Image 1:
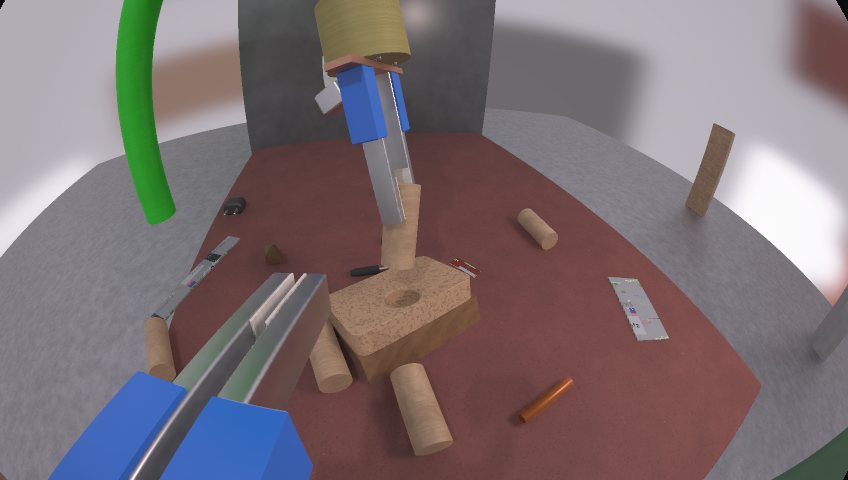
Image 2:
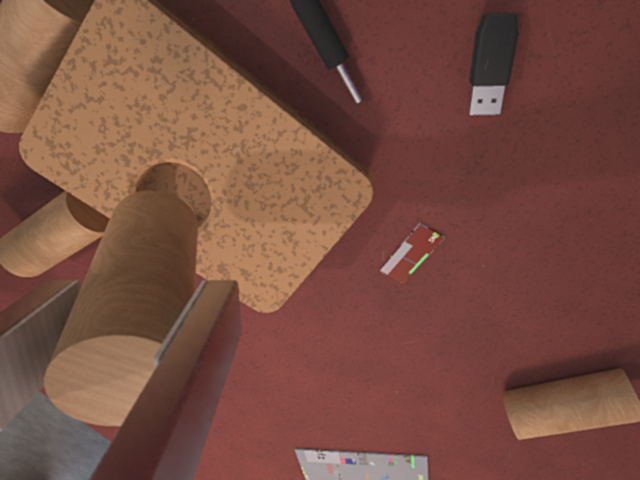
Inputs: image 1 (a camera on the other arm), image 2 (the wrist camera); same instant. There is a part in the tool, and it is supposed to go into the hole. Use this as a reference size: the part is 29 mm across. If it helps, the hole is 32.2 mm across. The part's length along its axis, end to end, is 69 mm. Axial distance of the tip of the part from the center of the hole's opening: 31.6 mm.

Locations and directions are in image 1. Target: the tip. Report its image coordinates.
(397, 263)
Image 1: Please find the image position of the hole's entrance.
(401, 296)
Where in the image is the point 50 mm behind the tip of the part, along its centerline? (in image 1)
(401, 206)
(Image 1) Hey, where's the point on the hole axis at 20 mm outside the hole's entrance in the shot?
(398, 277)
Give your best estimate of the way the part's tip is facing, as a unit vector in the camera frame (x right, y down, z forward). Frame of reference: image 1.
[-0.08, 0.96, 0.27]
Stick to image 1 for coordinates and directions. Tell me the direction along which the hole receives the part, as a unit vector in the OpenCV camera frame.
[0.13, 0.92, 0.38]
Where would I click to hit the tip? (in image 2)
(155, 227)
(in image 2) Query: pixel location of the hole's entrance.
(172, 200)
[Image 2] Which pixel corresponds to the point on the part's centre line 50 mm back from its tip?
(133, 324)
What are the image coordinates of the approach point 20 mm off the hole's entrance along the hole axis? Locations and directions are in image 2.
(157, 215)
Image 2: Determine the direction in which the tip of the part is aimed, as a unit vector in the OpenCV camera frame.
[-0.22, -0.52, 0.82]
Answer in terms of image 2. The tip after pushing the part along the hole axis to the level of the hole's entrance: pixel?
(179, 201)
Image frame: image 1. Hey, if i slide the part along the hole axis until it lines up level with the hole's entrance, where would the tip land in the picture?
(403, 294)
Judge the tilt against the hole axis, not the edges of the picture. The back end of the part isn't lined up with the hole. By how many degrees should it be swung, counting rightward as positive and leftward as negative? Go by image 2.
-10°
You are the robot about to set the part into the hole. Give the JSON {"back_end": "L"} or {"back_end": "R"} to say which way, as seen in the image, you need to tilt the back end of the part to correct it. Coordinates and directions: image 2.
{"back_end": "L"}
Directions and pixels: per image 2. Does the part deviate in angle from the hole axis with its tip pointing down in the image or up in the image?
up
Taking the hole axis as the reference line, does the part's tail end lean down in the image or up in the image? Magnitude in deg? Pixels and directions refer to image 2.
down, 10°
